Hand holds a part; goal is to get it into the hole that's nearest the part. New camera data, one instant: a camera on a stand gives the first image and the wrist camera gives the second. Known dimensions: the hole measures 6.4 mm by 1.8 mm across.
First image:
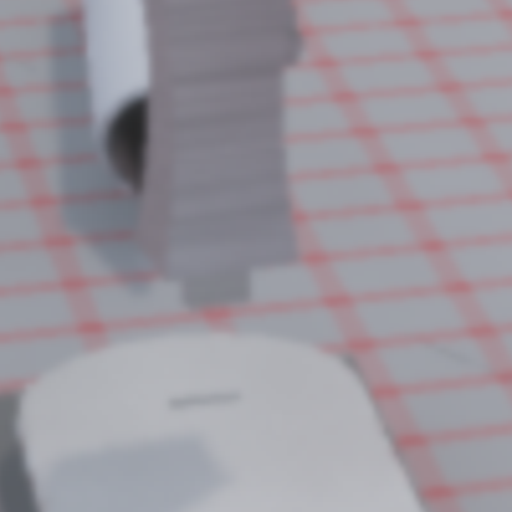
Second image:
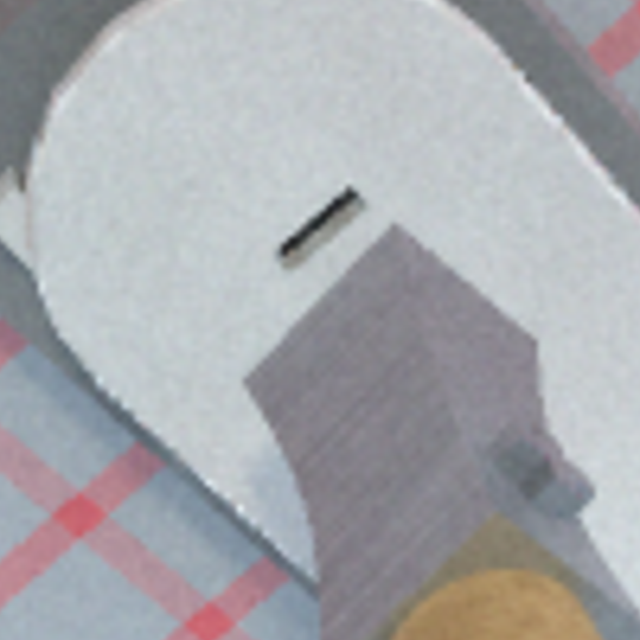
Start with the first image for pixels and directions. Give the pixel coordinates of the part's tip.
(217, 304)
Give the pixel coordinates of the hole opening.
(204, 400)
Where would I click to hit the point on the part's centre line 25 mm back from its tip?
(215, 51)
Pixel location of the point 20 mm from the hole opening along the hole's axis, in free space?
(203, 201)
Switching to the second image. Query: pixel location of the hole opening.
(320, 230)
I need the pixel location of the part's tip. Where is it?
(376, 316)
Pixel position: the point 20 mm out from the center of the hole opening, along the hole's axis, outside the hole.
(374, 399)
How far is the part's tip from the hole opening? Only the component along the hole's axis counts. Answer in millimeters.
10 mm
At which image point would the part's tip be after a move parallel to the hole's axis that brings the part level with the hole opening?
(349, 235)
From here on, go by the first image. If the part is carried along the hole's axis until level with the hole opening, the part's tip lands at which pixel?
(218, 404)
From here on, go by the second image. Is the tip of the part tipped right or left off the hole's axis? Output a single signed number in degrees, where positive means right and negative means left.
0
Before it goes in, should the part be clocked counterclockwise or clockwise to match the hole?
clockwise
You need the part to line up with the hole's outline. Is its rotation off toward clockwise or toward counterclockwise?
It's off toward counterclockwise.
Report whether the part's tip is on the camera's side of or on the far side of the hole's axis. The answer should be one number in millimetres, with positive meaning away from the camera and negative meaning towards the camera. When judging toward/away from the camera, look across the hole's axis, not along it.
1
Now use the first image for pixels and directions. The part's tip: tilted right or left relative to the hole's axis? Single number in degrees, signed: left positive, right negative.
0
